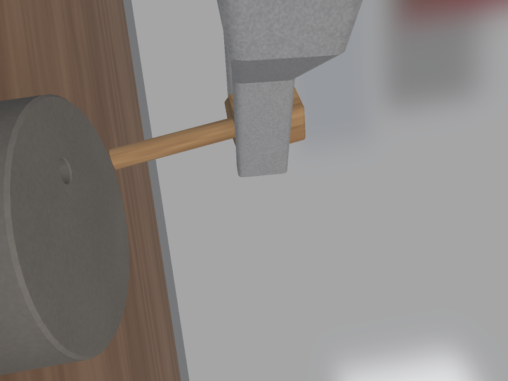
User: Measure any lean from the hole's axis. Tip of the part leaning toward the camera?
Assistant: Yes
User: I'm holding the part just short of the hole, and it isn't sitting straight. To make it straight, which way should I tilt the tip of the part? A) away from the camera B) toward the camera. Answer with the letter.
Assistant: A
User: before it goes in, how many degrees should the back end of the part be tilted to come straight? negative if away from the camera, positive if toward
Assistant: +8°
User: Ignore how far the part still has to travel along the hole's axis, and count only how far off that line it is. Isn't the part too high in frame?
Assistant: Yes
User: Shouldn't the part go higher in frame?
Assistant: No
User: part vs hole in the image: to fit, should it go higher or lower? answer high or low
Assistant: low
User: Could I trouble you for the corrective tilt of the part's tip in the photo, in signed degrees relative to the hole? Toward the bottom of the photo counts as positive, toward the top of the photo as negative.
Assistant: -6°
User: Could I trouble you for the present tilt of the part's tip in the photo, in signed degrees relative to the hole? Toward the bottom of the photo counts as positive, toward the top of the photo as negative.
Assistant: +6°
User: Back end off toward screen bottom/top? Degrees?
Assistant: Toward screen top, 6°
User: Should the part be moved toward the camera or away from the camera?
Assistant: toward the camera
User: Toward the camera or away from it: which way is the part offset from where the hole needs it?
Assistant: Away
